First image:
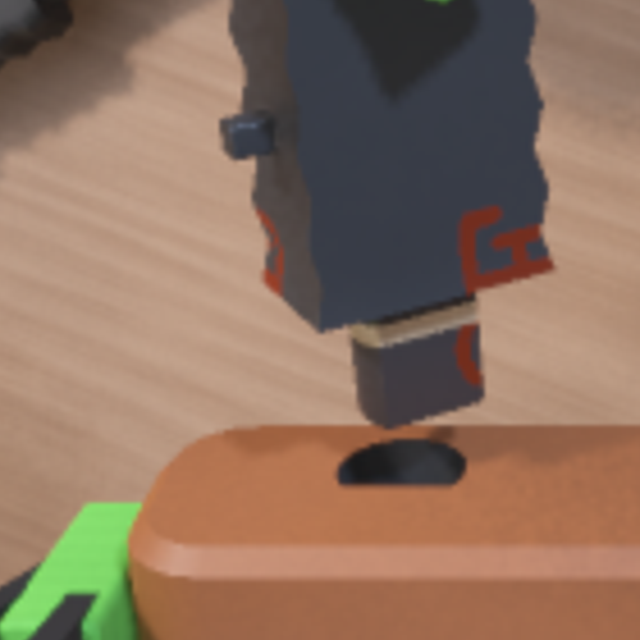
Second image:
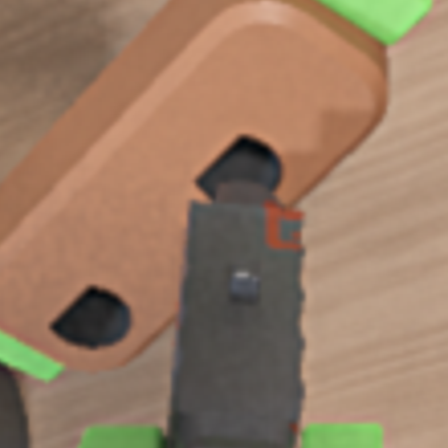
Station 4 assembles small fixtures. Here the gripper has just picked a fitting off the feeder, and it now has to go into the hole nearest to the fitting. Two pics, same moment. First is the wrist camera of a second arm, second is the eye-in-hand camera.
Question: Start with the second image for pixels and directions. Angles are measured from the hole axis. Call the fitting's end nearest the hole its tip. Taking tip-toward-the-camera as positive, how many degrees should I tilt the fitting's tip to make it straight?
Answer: 2 degrees
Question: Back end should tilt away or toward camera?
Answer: away
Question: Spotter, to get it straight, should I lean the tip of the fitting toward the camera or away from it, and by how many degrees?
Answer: Toward the camera, 2°
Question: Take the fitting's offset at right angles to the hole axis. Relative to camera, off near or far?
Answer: Far
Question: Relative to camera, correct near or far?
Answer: Near
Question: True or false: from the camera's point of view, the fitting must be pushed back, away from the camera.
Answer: False
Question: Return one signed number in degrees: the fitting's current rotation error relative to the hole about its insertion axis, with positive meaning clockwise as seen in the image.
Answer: -32
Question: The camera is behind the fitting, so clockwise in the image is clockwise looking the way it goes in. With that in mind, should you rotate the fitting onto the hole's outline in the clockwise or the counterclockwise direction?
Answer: Rotate it in the clockwise direction.
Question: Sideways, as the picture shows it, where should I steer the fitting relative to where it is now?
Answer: Further left
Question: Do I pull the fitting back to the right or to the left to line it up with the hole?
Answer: left
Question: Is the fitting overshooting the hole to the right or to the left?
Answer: right
